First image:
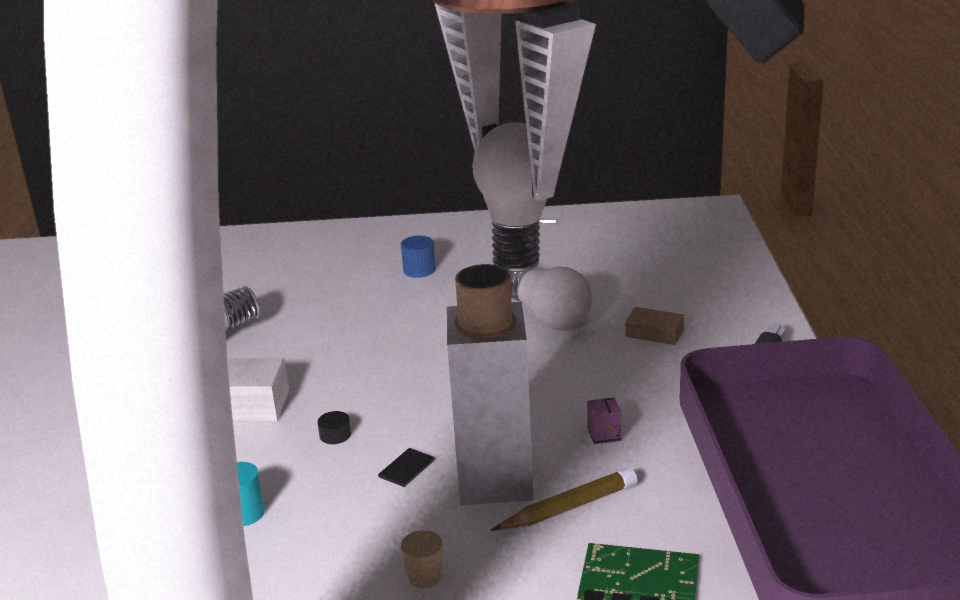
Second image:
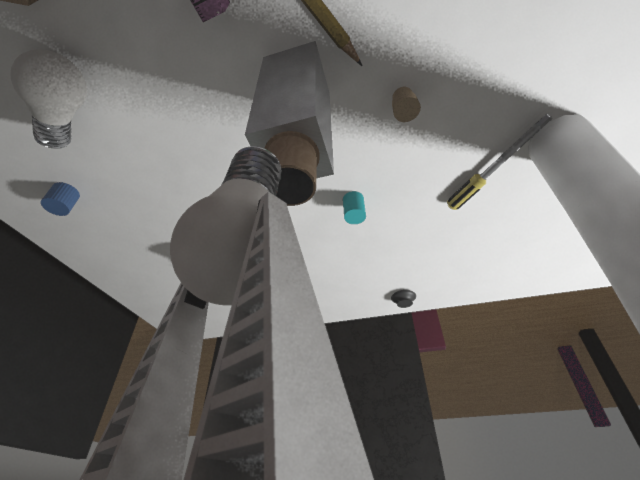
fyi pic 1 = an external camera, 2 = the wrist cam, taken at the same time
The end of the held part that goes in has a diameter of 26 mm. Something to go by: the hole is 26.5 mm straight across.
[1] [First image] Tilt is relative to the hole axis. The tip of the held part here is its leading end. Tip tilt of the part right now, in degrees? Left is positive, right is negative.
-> +2°
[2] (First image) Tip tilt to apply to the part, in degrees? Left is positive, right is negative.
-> -2°
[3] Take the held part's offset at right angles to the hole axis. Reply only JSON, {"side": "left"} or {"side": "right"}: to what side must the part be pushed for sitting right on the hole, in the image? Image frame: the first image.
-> {"side": "left"}
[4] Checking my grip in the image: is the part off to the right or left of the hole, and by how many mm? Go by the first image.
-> Right, 18.2 mm
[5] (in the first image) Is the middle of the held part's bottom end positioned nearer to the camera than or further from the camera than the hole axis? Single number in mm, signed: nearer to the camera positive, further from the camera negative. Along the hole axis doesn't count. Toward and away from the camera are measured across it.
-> -11.1
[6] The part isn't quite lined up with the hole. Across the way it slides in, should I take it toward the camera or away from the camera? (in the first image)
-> toward
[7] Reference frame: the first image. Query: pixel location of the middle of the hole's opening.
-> (482, 276)
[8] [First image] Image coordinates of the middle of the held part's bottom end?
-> (516, 263)
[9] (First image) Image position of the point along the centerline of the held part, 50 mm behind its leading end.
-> (515, 174)
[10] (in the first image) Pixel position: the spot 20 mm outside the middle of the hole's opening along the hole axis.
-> (480, 242)
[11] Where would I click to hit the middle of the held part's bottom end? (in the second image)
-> (257, 166)
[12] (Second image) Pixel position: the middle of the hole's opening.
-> (289, 187)
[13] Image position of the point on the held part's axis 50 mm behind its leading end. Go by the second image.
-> (233, 240)
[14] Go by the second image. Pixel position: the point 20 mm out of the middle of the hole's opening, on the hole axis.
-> (287, 213)
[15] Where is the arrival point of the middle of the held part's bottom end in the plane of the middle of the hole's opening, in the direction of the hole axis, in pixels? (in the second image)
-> (257, 165)
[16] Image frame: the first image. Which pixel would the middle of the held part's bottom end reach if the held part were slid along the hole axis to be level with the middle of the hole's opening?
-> (516, 264)
